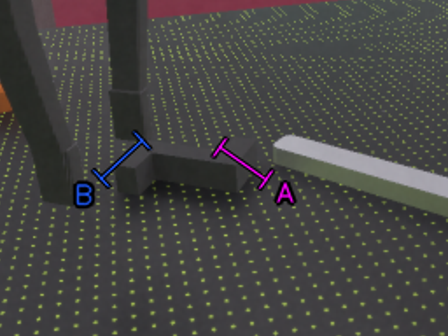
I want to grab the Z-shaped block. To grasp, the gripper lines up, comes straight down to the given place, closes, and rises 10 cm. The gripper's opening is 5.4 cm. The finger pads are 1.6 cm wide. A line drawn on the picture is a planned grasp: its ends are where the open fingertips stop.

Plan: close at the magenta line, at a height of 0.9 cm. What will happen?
It's held firmly, and lifts cleanly.
